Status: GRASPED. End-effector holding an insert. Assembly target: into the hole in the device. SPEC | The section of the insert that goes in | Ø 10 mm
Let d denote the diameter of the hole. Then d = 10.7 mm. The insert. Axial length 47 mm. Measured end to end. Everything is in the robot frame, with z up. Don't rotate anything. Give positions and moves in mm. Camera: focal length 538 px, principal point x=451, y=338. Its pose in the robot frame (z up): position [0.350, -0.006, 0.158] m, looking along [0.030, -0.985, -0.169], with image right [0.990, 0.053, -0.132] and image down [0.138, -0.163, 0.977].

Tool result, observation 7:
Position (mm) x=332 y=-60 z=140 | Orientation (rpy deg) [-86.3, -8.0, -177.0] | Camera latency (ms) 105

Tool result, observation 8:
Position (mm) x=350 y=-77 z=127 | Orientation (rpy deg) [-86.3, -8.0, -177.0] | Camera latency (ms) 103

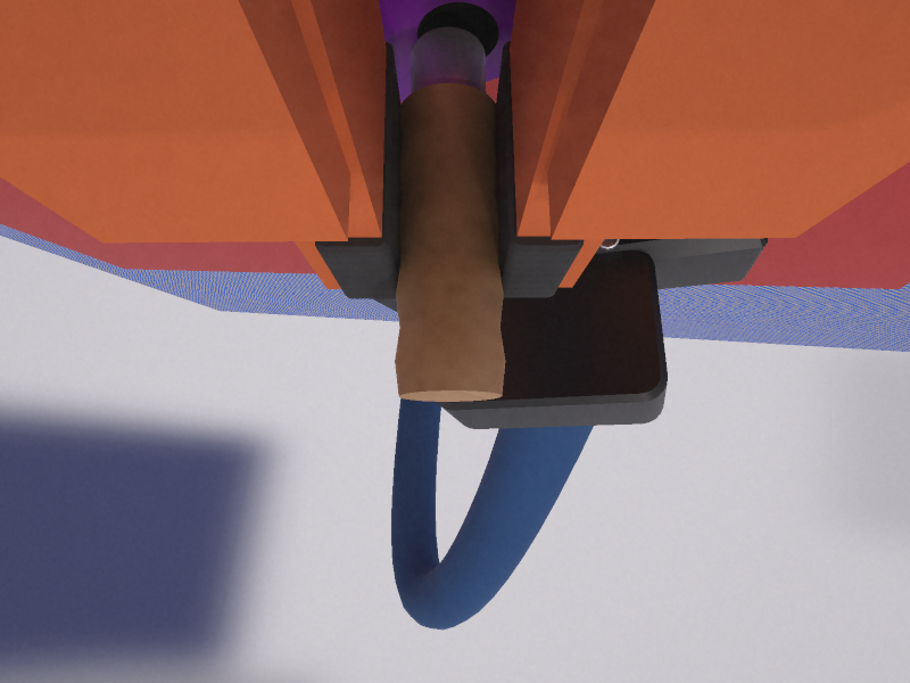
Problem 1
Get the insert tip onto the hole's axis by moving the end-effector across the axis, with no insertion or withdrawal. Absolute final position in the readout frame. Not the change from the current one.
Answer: x=351 y=-74 z=127
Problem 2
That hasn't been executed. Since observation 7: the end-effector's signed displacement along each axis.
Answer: x=18 y=-17 z=-13
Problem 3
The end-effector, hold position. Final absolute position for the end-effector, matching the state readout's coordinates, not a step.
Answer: x=350 y=-77 z=127
